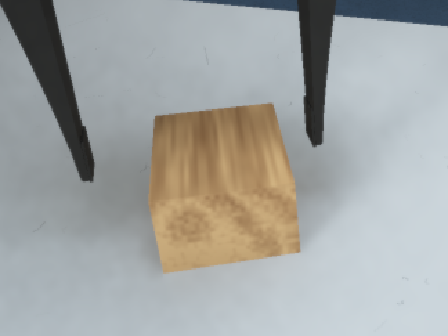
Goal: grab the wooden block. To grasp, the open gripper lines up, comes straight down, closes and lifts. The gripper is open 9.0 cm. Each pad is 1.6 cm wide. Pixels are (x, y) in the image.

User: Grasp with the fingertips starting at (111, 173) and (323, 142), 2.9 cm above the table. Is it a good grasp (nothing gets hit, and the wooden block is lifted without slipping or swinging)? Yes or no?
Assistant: Yes
